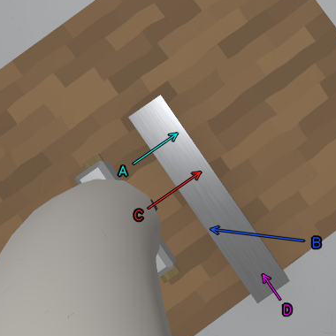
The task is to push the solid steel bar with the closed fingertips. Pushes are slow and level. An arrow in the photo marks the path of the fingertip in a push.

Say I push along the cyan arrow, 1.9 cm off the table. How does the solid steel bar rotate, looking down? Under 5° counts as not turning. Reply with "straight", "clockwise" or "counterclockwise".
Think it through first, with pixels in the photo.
The push goes from (133, 163) to (176, 133).
In the photo, it goes mostly right.
The center of mass is at (209, 197).
The push's line passes above the center of mass.
Pushing right, above the center of mass, turns it clockwise.
Answer: clockwise
